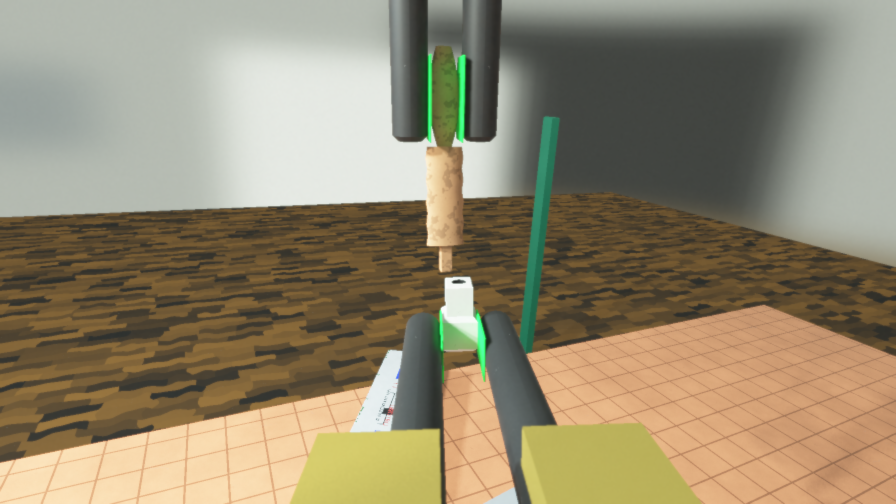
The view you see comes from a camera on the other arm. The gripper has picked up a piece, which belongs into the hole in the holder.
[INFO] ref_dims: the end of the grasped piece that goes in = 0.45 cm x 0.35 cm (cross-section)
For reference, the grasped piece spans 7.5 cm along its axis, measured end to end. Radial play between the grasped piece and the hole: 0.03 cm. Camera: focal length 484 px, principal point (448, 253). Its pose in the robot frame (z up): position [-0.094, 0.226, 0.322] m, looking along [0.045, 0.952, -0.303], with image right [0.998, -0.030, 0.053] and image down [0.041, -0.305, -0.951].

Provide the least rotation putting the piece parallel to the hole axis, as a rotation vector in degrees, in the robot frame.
[7, 0, 0]

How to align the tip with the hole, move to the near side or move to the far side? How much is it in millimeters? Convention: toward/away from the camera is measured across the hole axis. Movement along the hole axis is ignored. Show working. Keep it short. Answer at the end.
Tip at (445, 270), hole at (458, 282)
Gap along the axis ≈ 0.4 mm
Pushed straight in, it lands at (445, 271)
Its miss has a component of 10.3 px to the far side
Scale that way ≈ 1.06 px/mm
Offset = 10.3 / 1.06 = 9.7 mm
So: Near side, 9.7 mm

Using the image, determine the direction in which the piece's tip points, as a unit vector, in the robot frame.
[0.06, -0.10, -0.99]

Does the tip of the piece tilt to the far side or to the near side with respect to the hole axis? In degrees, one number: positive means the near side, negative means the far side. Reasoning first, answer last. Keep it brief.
If it were straight, the piece would be seen about 69° from end-on
It's seen about 76° from end-on
Its tail end leans 76 - 69 = 7° to the far side, so its tip points to the near side
So: 7

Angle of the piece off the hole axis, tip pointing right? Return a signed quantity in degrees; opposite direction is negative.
0

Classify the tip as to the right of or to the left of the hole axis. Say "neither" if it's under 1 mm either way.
Left

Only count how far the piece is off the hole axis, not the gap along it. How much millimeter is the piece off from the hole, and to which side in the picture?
4.4 mm to the left

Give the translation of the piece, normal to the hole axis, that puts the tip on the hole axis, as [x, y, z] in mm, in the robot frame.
[4.1, -9.9, 0.1]

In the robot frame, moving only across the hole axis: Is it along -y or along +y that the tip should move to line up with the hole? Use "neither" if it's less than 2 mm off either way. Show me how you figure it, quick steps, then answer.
Move right ≈ 4.4 mm, along [1.00, -0.03, 0.07]
Move to the far side ≈ -9.7 mm, along [0.03, 1.00, 0.02]
y: 4.4 × -0.03 + -9.7 × 1.0 = -9.8 mm
So: -y
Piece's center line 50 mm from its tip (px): (444, 126)
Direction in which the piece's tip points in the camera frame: [0.01, 0.98, 0.21]
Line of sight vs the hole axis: 68°
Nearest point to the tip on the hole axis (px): (458, 281)
